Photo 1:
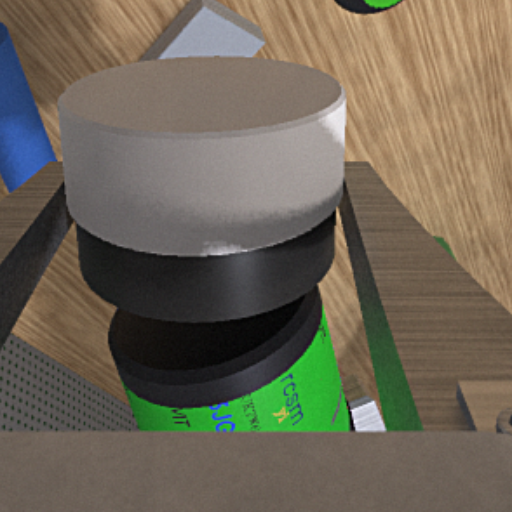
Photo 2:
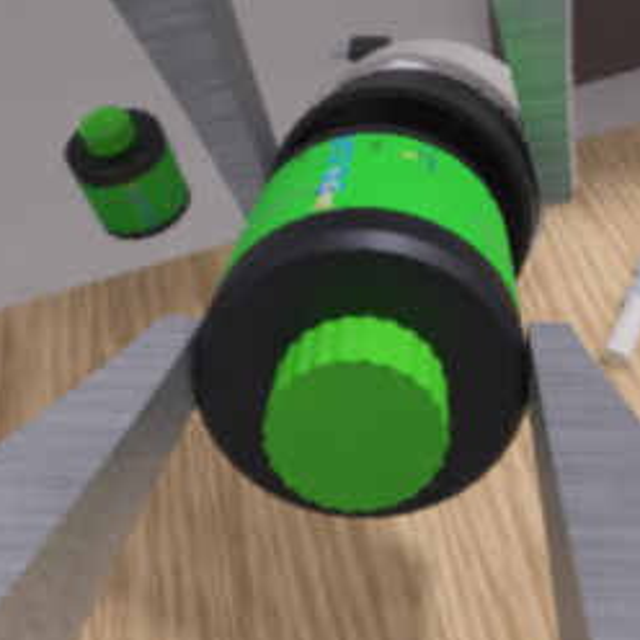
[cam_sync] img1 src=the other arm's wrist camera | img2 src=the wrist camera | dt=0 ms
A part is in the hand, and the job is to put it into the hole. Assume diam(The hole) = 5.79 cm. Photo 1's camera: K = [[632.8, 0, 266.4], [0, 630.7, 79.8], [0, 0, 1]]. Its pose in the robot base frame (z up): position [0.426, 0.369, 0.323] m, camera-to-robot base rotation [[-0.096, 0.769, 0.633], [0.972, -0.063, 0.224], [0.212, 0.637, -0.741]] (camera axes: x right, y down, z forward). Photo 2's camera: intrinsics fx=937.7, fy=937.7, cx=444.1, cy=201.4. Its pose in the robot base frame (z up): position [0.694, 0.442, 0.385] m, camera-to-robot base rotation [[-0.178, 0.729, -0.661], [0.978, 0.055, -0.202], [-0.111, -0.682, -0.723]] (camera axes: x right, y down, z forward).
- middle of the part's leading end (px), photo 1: (211, 294)
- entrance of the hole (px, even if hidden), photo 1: (209, 243)
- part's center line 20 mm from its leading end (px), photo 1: (229, 357)
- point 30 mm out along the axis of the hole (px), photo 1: (212, 347)
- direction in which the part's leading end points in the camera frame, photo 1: [-0.22, -0.93, -0.31]
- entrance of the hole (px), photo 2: (395, 218)
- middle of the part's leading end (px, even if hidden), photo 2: (378, 242)
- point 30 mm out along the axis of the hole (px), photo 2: (357, 277)
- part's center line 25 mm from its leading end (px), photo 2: (372, 297)
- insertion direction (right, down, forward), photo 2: [0.21, -0.37, 0.90]
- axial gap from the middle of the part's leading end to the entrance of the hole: 14.2 mm
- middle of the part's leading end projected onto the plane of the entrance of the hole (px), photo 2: (395, 216)
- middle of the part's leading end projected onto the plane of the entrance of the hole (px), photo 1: (209, 244)
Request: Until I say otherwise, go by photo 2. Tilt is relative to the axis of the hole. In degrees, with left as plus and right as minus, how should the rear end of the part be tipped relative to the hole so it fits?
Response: +13°
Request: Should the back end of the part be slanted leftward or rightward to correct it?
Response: It should be slanted leftward.
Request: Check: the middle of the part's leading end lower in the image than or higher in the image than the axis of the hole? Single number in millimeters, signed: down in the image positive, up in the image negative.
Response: -0.5
